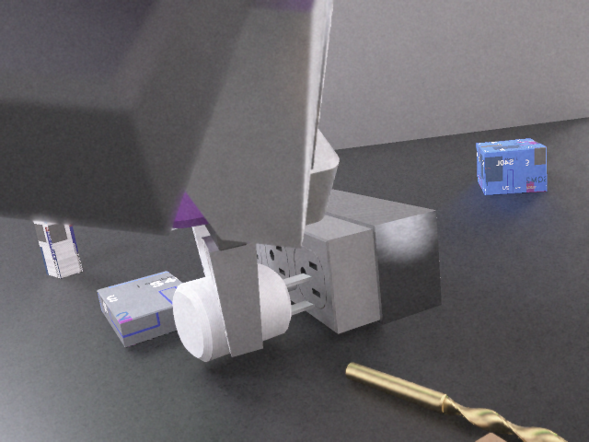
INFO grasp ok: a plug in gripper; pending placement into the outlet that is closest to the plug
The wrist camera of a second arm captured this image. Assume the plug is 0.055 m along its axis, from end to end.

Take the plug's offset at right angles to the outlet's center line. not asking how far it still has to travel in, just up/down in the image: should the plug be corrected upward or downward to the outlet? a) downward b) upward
b
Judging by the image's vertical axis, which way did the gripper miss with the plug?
Down
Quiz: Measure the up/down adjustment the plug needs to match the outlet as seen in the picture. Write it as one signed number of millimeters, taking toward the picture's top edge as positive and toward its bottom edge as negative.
+4 mm
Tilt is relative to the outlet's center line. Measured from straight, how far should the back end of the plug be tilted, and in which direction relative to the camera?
10°, away from the camera
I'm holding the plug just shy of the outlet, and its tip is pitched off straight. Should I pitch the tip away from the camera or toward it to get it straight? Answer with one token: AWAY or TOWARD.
TOWARD
